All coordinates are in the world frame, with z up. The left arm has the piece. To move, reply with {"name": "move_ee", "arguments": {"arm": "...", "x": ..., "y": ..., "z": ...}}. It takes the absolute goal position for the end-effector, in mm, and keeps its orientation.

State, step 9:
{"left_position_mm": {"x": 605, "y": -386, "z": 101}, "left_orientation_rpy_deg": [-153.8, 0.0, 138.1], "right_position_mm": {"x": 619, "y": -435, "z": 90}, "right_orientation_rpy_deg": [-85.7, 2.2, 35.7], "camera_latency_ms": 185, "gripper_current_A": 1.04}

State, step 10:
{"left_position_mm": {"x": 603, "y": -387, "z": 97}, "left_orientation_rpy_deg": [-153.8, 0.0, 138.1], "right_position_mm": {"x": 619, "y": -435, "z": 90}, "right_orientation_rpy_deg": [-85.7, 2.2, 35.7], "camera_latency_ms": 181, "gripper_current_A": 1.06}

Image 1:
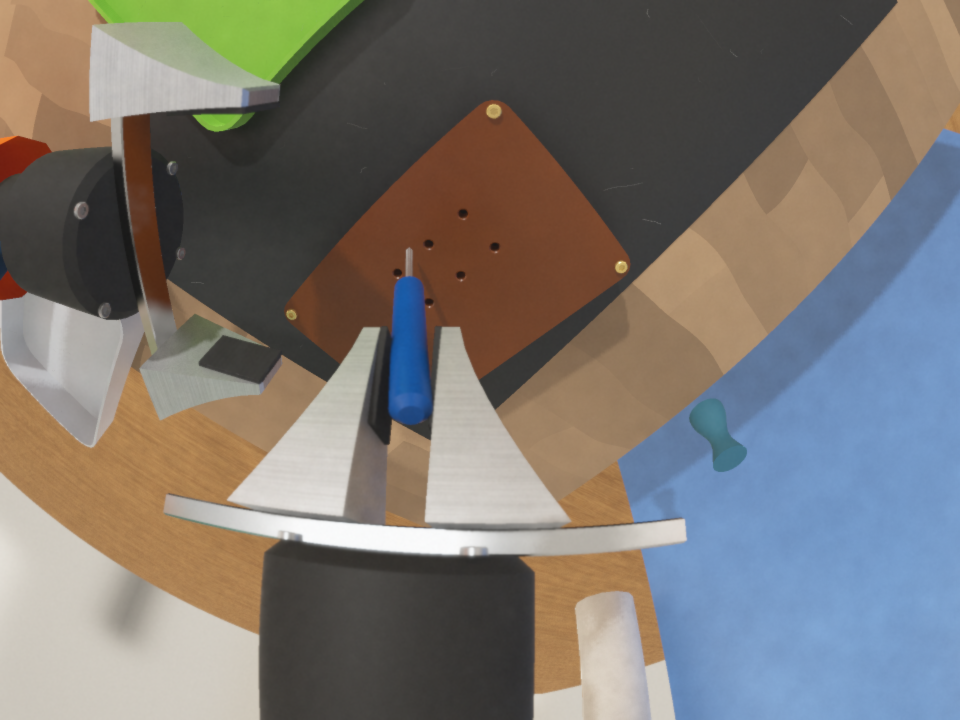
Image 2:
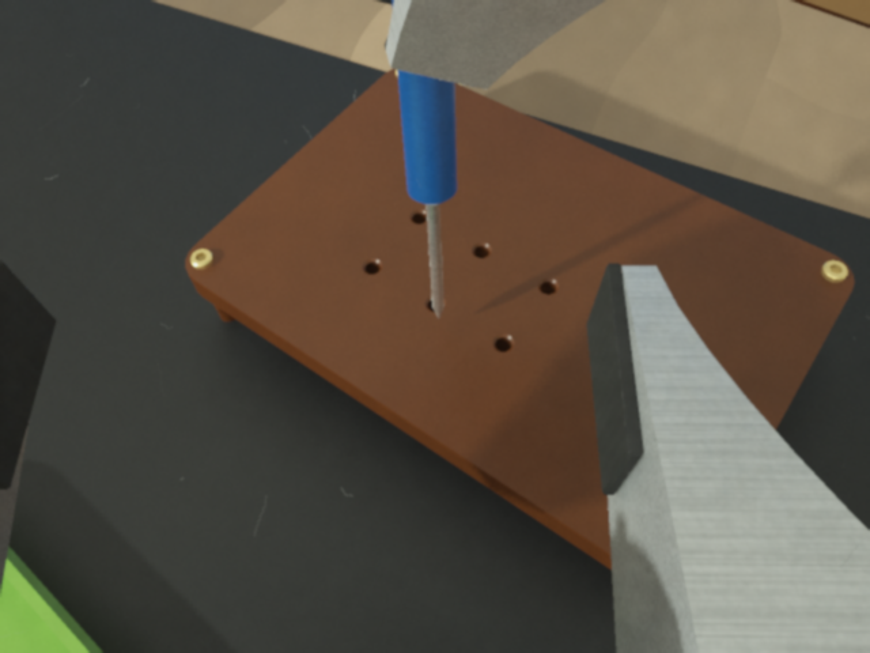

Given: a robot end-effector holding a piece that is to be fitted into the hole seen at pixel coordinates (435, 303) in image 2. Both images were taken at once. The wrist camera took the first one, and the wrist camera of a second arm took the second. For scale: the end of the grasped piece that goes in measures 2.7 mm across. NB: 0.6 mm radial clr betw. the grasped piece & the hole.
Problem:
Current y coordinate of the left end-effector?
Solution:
-387

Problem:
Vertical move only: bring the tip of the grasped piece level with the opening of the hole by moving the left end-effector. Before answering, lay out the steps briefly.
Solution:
Now at {"x": 603, "y": -387, "z": 97}
Move by {"x": 0, "y": 0, "z": -5}
x: 603 + 0 = 603
y: -387 + 0 = -387
z: 97 - 5 = 92
So: {"name": "move_ee", "arguments": {"arm": "left", "x": 603, "y": -387, "z": 92}}

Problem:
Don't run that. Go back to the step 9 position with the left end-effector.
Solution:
{"name": "move_ee", "arguments": {"arm": "left", "x": 605, "y": -386, "z": 101}}

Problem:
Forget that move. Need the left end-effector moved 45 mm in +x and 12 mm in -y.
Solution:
{"name": "move_ee", "arguments": {"arm": "left", "x": 648, "y": -399, "z": 97}}

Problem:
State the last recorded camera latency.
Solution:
181 ms
